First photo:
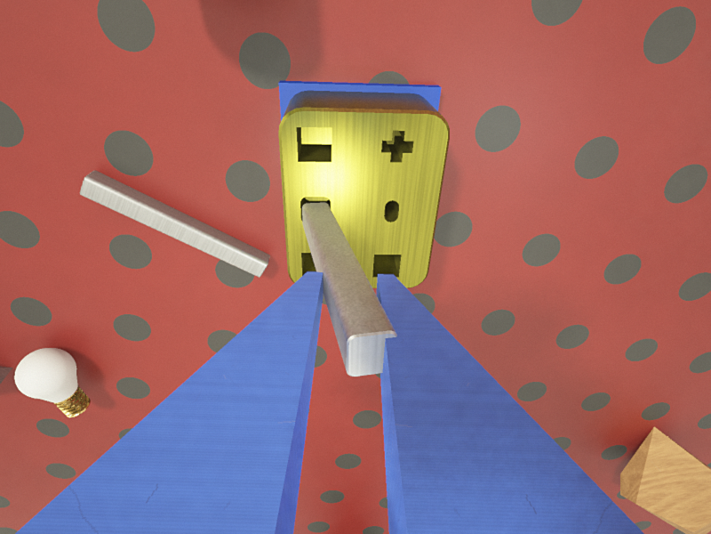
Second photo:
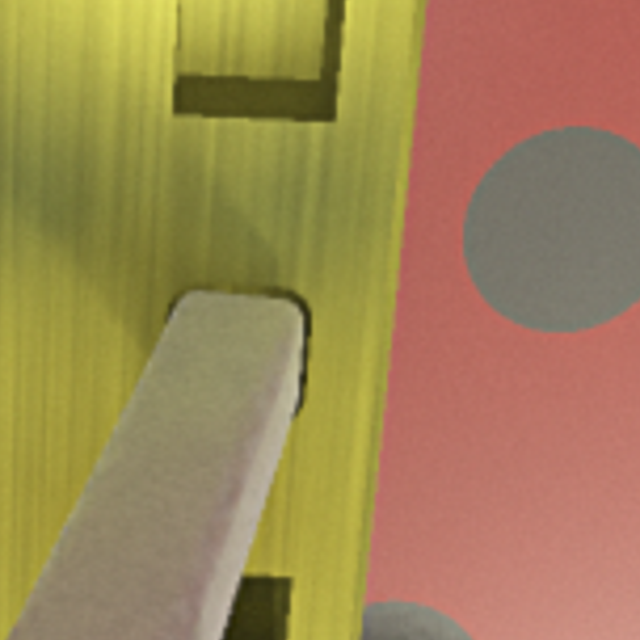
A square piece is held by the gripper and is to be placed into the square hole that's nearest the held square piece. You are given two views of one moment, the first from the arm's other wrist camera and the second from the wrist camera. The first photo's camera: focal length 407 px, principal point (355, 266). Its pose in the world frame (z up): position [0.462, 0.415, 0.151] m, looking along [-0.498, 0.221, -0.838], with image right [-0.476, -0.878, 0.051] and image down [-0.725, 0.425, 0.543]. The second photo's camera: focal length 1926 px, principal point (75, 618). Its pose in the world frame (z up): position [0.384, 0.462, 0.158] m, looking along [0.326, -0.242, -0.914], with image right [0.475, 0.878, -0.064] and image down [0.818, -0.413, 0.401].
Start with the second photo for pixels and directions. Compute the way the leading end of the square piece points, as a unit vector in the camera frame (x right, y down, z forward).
[0.23, -0.50, 0.84]

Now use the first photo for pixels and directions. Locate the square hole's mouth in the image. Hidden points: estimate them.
(315, 210)

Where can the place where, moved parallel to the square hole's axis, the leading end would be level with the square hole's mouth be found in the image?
(315, 212)

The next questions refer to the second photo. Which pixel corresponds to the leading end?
(237, 353)

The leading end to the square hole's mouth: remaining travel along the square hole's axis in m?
0.0020 m

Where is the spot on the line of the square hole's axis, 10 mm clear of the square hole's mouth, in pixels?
(238, 399)

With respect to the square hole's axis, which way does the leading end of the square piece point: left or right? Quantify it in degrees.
Right, 10°

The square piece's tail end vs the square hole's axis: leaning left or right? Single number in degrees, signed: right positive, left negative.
-10

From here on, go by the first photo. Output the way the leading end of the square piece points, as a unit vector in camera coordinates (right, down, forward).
[-0.21, -0.43, 0.88]

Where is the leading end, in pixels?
(315, 215)

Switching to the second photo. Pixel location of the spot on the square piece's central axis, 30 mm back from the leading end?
(150, 567)

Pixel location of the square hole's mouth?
(236, 355)

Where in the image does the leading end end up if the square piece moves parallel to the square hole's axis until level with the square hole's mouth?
(237, 345)

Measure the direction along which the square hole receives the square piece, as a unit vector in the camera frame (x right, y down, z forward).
[0.06, -0.40, 0.91]

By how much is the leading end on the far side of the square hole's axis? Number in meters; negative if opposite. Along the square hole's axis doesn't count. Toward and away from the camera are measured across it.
-0.0007

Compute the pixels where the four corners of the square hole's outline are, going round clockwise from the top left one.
(169, 281), (314, 288), (302, 428), (161, 420)

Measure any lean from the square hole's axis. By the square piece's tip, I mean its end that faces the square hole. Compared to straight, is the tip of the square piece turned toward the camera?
Yes

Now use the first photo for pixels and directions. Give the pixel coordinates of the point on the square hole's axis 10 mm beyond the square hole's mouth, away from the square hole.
(314, 225)

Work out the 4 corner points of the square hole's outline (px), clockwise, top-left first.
(300, 196), (331, 196), (331, 224), (301, 224)

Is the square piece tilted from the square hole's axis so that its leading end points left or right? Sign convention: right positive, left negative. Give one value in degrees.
-9

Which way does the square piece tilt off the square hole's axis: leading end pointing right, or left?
Left

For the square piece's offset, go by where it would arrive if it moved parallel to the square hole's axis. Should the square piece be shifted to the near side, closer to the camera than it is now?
Yes

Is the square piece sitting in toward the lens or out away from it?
out
